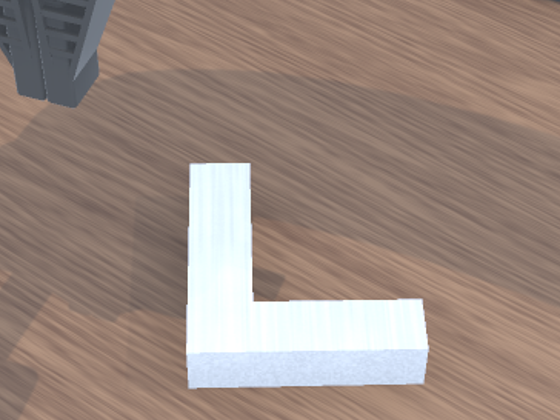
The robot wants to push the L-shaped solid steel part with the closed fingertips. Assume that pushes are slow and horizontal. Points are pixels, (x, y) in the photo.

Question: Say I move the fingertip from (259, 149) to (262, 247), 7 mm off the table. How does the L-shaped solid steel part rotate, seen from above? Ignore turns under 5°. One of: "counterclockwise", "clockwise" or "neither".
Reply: neither

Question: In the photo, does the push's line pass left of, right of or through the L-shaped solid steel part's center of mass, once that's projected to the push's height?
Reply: Through it

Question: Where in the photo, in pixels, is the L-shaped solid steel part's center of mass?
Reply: (265, 297)
